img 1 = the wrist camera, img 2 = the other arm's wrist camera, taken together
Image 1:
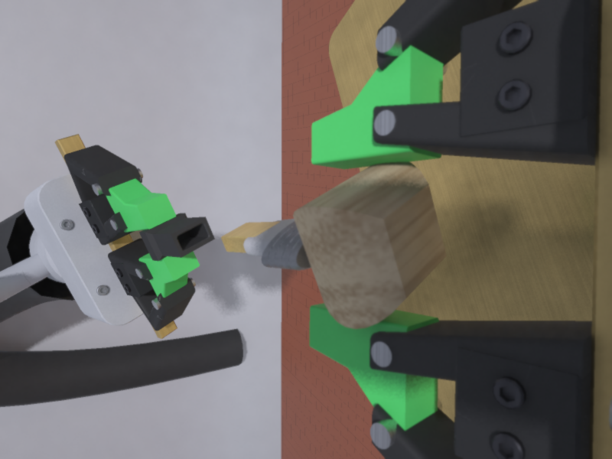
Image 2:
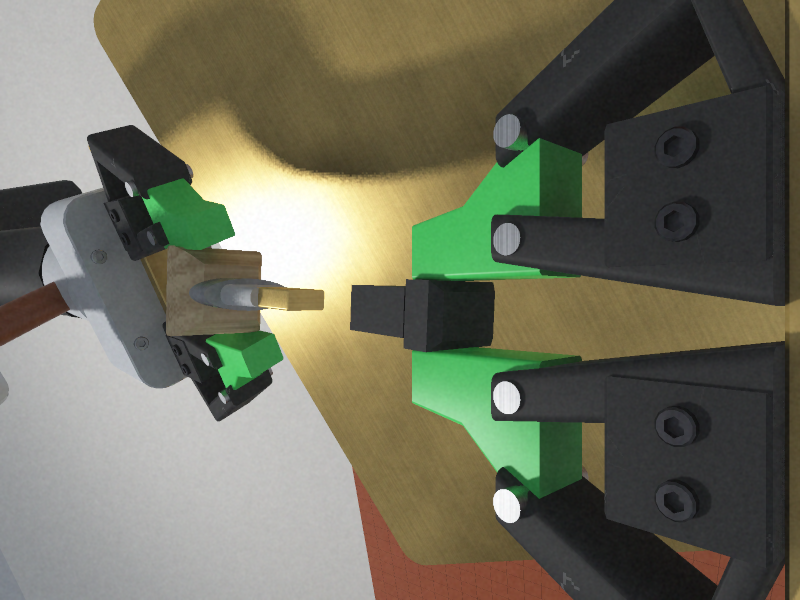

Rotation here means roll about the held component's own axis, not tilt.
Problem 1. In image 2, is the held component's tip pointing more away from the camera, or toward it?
Toward
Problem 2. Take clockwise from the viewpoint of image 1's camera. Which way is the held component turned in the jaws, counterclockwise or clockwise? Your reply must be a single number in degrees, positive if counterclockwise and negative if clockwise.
+25.2
